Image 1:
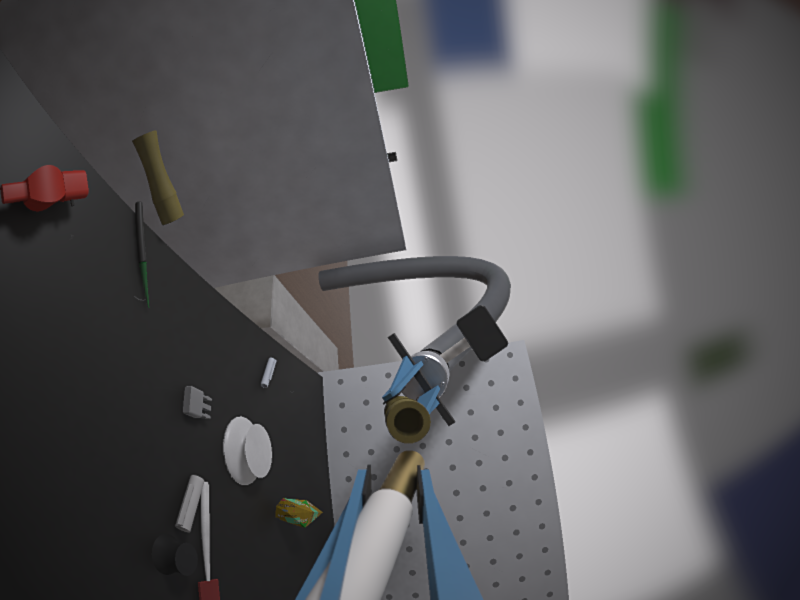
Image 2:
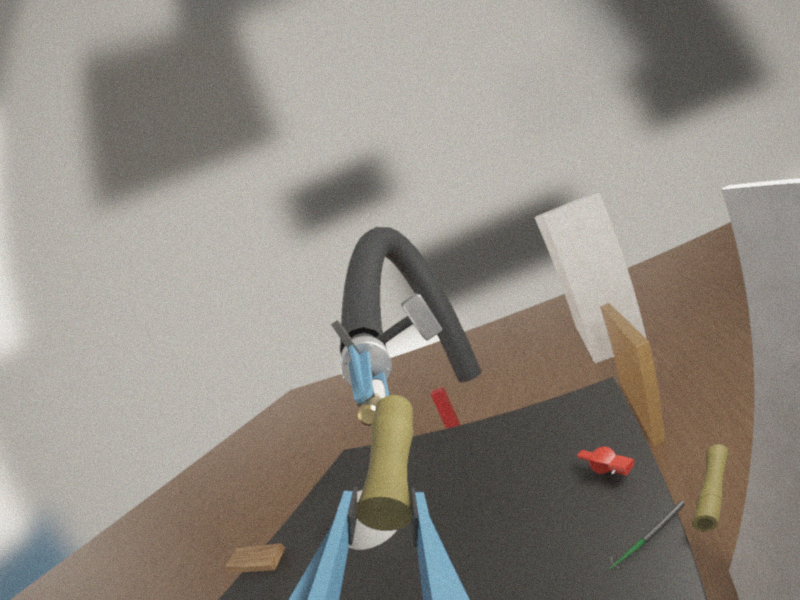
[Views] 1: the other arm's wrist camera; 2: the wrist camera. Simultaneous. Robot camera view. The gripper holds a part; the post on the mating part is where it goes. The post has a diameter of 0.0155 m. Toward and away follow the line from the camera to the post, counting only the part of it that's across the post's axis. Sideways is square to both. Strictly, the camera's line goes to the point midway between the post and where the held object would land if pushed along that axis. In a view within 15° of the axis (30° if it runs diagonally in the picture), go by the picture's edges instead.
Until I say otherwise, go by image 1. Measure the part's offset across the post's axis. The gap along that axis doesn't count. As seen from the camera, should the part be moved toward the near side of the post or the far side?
far

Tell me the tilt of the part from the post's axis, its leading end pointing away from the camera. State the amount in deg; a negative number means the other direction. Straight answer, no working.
-19

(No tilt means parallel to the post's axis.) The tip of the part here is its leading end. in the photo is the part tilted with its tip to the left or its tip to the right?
right

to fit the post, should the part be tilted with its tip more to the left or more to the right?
left

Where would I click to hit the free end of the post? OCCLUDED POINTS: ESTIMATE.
(411, 461)

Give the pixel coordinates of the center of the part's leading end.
(408, 422)

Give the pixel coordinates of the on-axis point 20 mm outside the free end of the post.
(417, 447)

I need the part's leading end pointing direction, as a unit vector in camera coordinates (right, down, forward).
[0.05, -0.25, -0.97]

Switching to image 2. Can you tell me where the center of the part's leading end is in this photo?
(393, 410)

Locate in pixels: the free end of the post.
(368, 416)

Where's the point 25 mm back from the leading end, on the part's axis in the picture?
(391, 433)

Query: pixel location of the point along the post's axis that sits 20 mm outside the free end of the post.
(366, 423)

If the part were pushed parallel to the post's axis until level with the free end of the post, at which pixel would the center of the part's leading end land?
(393, 406)

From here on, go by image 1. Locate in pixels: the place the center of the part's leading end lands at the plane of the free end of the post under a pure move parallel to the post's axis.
(404, 430)

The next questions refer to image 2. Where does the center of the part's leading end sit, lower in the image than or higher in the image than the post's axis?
Higher
